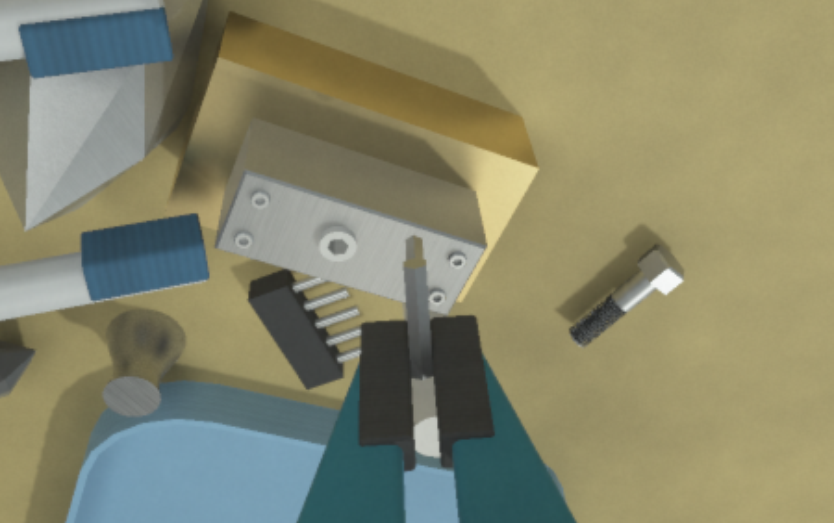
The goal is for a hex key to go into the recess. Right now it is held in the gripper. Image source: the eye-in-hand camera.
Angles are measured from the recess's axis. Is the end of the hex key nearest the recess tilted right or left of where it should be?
right
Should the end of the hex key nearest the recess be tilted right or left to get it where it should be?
left
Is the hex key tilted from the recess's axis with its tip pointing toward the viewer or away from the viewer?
away
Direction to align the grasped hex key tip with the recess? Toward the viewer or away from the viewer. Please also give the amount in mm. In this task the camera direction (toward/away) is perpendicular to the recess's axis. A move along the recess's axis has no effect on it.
away, 3.3 mm
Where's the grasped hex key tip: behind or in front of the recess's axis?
in front
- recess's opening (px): [337, 246]
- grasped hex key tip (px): [414, 243]
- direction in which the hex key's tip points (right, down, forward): [-0.03, -0.35, 0.93]
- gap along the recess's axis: 4.6 mm
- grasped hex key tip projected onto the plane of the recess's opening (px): [412, 231]
